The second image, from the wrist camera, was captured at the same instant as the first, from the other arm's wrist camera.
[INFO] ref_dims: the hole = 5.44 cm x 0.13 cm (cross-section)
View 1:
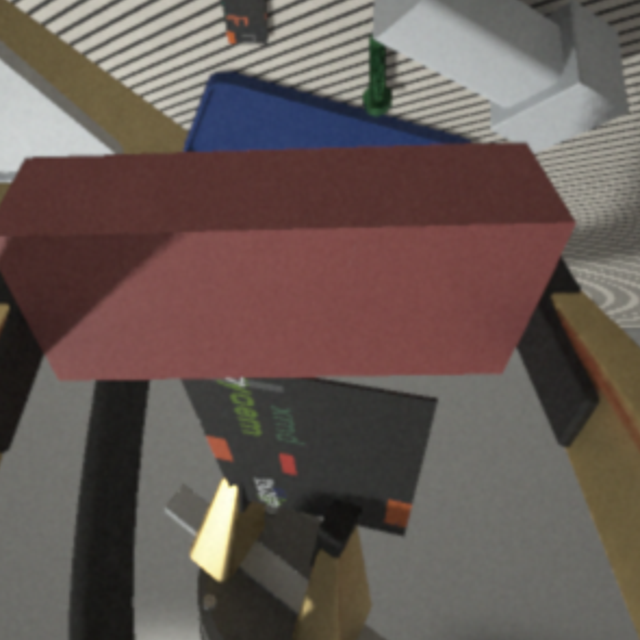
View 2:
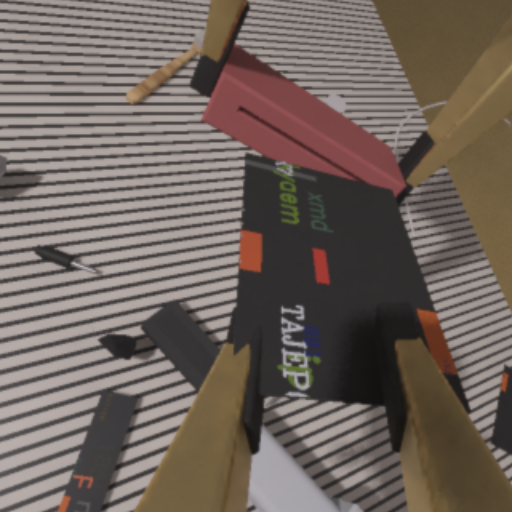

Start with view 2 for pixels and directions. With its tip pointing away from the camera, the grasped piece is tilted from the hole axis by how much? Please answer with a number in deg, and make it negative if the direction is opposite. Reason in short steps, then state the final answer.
If it were straight, the grasped piece would be seen about 28° from end-on
It's seen about 33° from end-on
Its back end leans 33 - 28 = 5° farther from the camera, so its tip points closer to the camera
So: -5
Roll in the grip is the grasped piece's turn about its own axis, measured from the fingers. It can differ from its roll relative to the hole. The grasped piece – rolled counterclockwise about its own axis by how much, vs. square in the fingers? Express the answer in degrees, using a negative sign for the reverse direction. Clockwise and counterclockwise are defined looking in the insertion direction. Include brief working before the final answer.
Across its tip, its midline runs from (249, 154) to (388, 189)
Square in the fingers, that would run from (248, 178) to (395, 167)
So it's rolled about 21° clockwise
So: -21
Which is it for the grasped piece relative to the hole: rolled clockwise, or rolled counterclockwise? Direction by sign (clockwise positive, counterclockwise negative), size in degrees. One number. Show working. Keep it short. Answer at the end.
Across its tip, its midline runs from (249, 154) to (388, 189)
Matched to the hole, that would run from (256, 137) to (378, 202)
So it's rolled about 14° counterclockwise
So: -14
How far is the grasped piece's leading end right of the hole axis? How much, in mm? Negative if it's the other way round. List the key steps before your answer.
Tip at (322, 172), hole at (308, 150)
Gap along the axis ≈ 10.7 mm
Pushed straight in, it lands at (321, 158)
Its miss has a component of 11.7 px right
Scale that way ≈ 2.76 px/mm
Offset = 11.7 / 2.76 = 4.2 mm
So: 4.2
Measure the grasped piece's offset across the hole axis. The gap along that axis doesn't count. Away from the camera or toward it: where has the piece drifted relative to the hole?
Away from it
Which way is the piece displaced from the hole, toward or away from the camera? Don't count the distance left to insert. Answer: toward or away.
away
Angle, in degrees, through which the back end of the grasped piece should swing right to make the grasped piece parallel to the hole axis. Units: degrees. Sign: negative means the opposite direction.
-2
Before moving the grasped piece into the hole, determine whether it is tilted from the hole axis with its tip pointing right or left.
left
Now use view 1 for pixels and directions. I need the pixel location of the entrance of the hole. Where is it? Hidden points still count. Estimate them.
(266, 345)
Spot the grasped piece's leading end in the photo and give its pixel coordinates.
(295, 375)
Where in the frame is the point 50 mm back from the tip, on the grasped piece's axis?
(309, 470)
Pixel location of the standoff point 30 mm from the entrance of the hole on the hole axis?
(270, 423)
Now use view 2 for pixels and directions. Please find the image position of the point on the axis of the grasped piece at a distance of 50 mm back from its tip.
(340, 277)
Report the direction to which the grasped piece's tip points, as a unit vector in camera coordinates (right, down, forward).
[-0.07, -0.75, 0.66]
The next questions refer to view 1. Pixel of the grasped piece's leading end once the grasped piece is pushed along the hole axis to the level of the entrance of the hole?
(296, 344)
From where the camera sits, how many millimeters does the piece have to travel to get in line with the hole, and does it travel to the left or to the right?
5.5 mm, to the left
